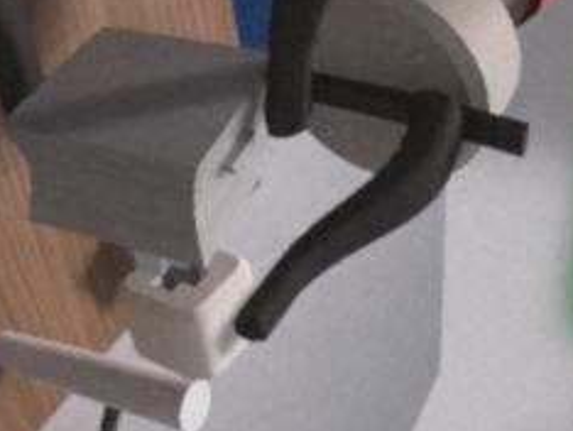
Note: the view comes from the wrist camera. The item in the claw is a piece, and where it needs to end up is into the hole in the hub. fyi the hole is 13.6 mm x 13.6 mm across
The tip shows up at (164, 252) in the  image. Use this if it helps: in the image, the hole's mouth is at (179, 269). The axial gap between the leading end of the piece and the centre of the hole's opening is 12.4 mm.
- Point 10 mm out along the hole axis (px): (172, 235)
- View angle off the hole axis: 52 deg

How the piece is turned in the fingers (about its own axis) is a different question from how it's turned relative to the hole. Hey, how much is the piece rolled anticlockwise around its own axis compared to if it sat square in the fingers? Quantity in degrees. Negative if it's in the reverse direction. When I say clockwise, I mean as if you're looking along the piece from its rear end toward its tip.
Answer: -22
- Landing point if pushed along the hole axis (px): (174, 295)

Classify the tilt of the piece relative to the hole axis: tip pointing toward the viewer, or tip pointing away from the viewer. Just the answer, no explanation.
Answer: Away

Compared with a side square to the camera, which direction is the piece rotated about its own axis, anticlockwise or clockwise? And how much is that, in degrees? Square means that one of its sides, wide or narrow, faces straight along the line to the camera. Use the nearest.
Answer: Clockwise, 31 deg
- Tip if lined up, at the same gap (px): (170, 226)

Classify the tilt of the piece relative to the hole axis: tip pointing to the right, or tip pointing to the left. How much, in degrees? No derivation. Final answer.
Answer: Left, 4 deg
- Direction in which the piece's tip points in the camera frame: [0.00, 0.56, 0.83]

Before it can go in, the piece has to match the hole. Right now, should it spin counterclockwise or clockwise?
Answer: clockwise

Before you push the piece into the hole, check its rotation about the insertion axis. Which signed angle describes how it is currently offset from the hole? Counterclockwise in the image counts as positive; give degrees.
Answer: +13°

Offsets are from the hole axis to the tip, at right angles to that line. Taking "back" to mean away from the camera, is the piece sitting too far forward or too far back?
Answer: too far forward

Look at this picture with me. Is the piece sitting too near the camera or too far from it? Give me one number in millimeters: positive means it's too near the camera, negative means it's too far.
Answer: +8.6 mm
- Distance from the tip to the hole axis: 8.9 mm
